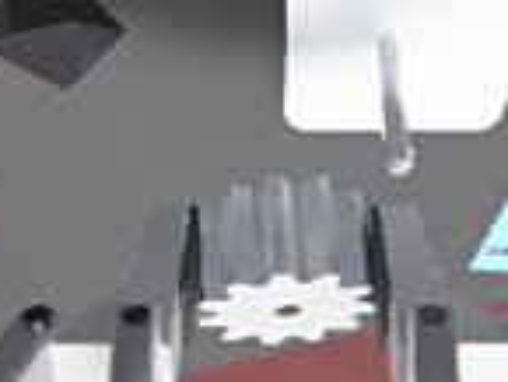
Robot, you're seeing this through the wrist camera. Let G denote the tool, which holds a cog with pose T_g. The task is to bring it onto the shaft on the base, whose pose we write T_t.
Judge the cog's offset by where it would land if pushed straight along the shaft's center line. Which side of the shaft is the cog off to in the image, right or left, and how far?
Left, 22.4 mm
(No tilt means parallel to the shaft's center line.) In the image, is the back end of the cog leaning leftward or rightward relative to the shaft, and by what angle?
Rightward, 4°
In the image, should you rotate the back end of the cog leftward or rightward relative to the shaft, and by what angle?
Leftward, 4°
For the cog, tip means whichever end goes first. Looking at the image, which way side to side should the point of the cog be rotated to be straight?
Right
